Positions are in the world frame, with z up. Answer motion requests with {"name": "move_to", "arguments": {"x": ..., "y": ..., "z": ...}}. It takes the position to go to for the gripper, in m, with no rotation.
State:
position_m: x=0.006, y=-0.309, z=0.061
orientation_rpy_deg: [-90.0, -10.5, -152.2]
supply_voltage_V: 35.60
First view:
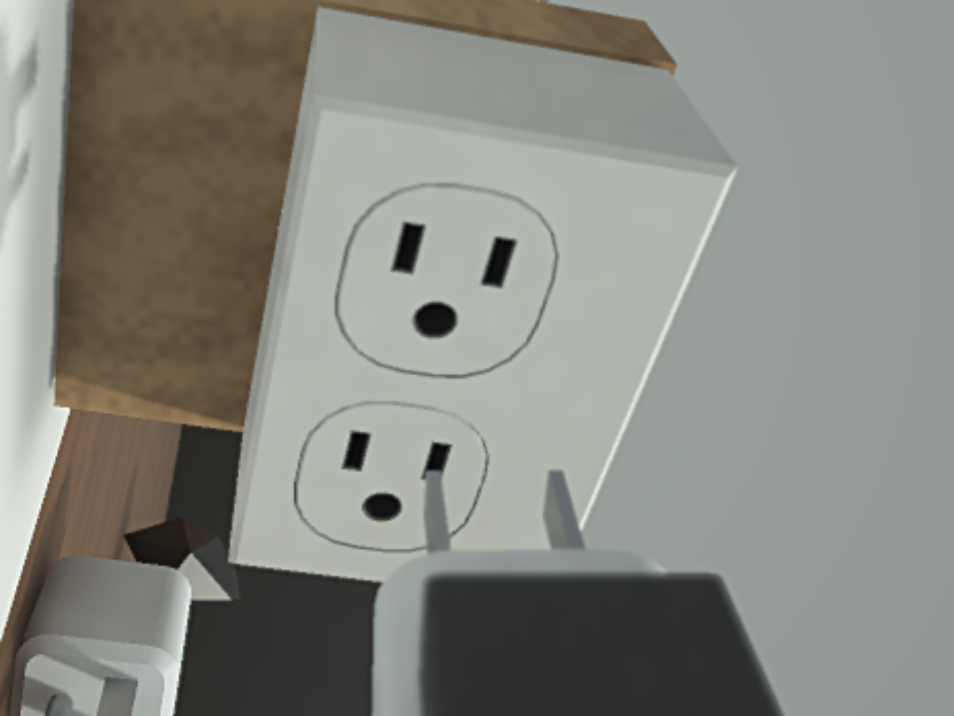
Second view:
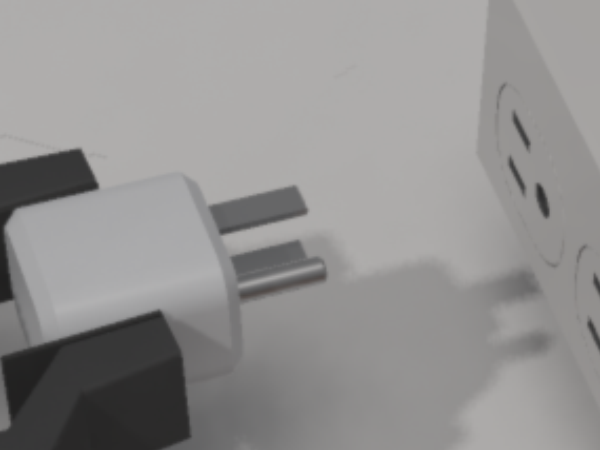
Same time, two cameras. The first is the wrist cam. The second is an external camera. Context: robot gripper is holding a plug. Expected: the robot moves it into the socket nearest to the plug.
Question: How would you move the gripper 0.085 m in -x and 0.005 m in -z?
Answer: {"name": "move_to", "arguments": {"x": -0.079, "y": -0.309, "z": 0.056}}
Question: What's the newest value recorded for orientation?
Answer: [-90.0, -10.5, -152.2]
